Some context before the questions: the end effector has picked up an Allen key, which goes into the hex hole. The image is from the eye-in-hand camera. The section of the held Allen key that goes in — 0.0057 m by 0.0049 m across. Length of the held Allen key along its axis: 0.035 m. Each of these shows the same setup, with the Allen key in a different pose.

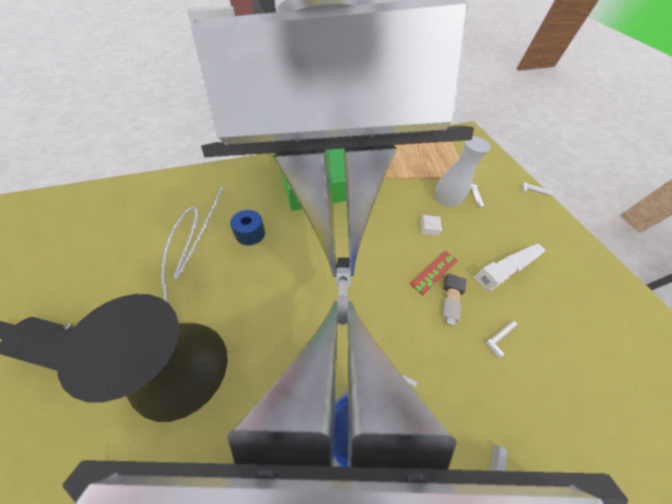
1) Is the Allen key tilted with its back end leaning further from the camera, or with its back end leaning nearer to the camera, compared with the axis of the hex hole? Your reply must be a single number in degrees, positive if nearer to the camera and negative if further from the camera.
0

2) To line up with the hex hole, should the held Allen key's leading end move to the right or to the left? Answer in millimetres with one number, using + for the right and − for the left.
0.0

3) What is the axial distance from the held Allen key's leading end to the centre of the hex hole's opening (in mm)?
4.3

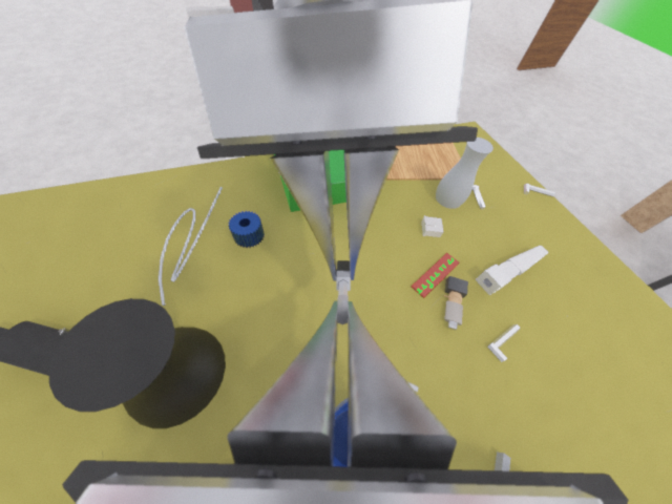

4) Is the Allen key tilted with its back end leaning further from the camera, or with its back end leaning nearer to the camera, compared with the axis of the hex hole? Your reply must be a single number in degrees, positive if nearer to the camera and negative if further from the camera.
0

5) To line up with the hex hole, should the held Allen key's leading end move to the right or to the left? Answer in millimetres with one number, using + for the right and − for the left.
0.0

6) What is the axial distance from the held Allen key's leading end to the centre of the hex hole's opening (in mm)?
0.2

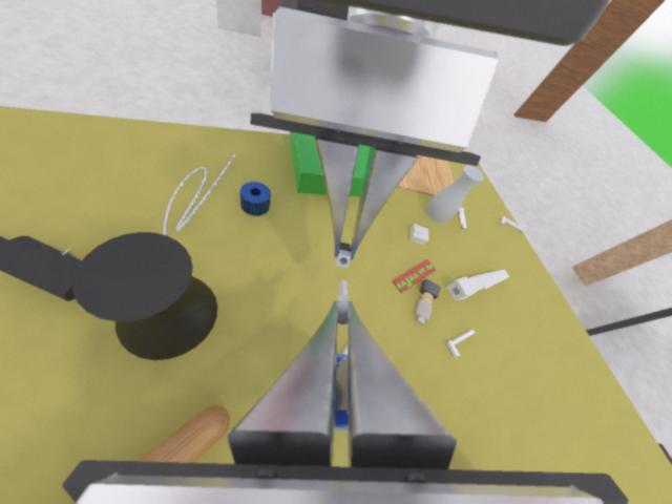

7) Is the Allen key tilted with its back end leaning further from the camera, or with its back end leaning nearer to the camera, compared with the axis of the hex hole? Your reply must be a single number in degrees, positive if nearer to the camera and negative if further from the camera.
0

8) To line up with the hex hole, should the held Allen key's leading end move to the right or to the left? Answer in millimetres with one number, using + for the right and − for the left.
0.1

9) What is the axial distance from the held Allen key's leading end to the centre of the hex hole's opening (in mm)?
28.3

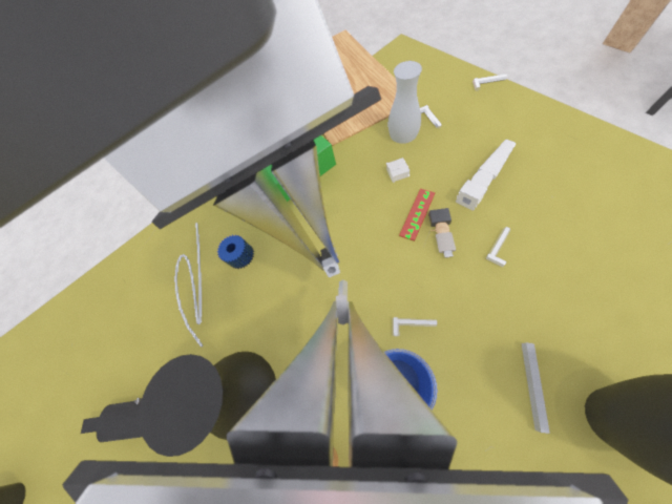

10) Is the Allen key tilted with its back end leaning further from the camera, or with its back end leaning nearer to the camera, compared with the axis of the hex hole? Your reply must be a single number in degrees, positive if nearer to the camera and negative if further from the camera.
9

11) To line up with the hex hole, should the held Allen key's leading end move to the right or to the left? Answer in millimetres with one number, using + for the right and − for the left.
-5.0

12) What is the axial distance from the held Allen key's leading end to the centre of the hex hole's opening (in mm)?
18.1

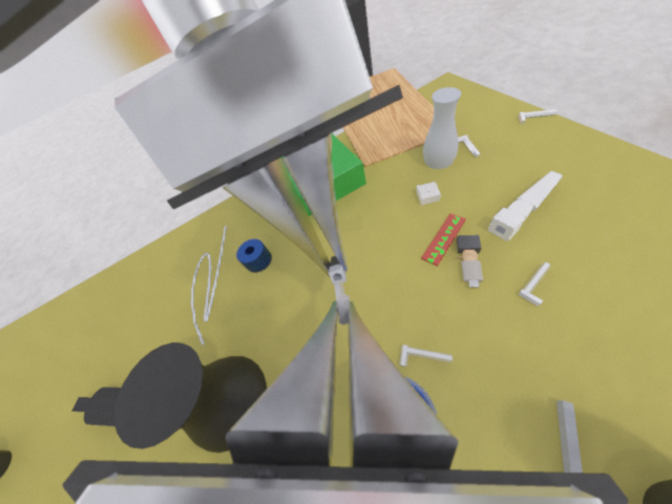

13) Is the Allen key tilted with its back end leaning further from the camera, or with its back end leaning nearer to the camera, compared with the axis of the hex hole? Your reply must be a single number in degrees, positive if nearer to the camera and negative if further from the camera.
0

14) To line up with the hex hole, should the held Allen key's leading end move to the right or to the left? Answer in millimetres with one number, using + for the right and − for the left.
-0.6

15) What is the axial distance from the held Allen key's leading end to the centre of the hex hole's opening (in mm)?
5.5
